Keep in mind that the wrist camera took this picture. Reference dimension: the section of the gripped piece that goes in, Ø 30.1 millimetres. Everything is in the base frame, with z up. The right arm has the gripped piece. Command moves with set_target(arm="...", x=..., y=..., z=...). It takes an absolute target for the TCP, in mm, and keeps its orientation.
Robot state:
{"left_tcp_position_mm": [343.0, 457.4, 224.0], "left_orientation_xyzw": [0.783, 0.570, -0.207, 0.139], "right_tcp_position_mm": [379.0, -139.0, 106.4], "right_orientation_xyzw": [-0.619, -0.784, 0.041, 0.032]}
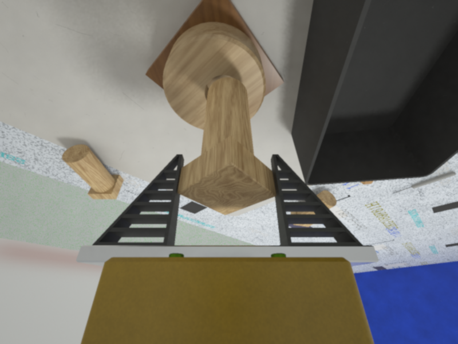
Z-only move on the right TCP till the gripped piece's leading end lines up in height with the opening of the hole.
set_target(arm="right", x=379.0, y=-139.0, z=95.0)

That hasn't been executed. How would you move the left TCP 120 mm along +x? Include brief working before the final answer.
Now at [343.0, 457.4, 224.0]
Move by [120.0, 0.0, 0.0]
x: 343.0 + 120.0 = 463.0
y: 457.4 + 0.0 = 457.4
z: 224.0 + 0.0 = 224.0
Answer: set_target(arm="left", x=463.0, y=457.4, z=224.0)
